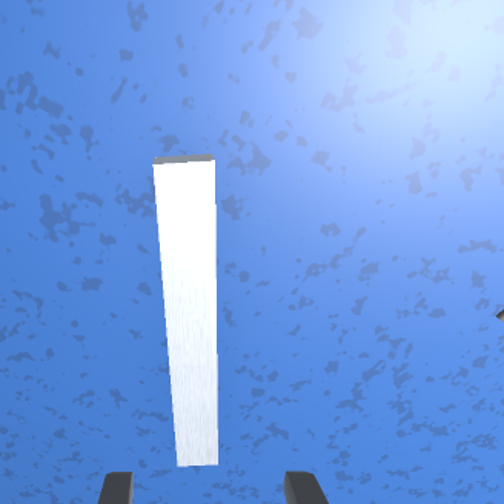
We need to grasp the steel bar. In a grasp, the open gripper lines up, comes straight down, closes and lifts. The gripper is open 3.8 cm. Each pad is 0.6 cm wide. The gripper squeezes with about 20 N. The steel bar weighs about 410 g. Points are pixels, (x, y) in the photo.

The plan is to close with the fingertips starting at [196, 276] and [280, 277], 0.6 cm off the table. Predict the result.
A finger hits the steel bar on the way in.
